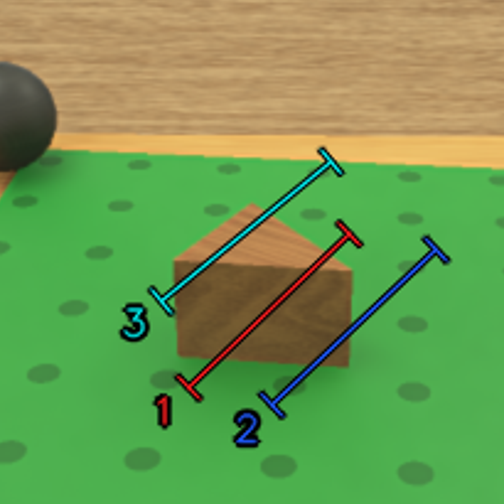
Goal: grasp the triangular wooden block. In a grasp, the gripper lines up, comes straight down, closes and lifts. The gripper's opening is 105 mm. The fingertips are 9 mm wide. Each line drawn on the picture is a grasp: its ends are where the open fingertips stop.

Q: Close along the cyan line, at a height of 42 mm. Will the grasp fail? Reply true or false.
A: true
